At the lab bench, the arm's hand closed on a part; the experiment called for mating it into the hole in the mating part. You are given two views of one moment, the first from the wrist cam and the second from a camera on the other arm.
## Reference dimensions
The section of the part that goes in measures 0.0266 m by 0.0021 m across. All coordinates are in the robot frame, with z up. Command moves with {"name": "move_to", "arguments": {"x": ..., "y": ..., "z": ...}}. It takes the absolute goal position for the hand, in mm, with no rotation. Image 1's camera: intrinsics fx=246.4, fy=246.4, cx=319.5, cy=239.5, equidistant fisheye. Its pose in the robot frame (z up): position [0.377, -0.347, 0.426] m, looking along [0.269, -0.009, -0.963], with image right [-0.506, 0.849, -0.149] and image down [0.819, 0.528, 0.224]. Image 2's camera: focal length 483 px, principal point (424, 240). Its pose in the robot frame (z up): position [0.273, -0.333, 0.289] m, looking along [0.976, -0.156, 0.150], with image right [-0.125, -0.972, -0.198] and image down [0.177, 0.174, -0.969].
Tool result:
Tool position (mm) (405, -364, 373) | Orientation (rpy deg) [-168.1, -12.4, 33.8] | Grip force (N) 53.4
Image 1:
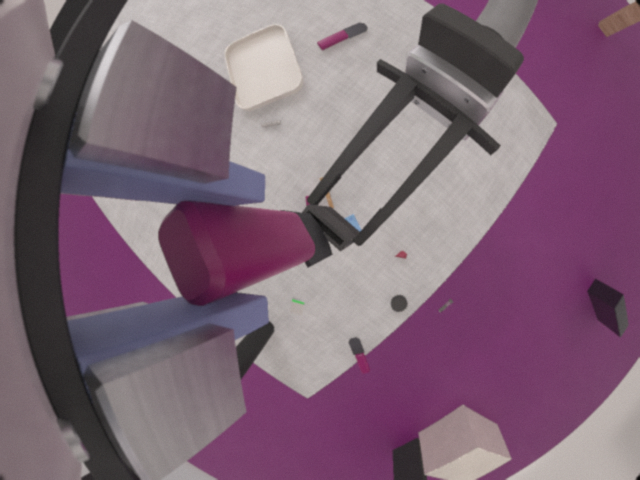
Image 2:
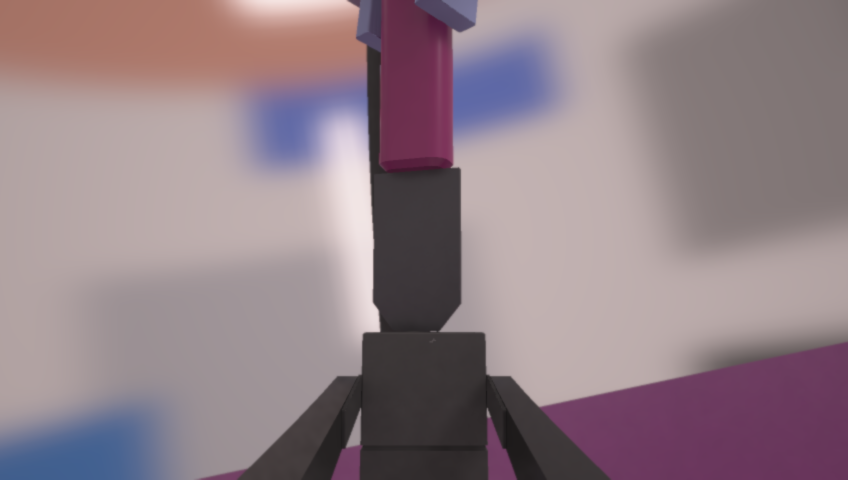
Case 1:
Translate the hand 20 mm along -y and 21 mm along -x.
{"name": "move_to", "arguments": {"x": 384, "y": -384, "z": 373}}
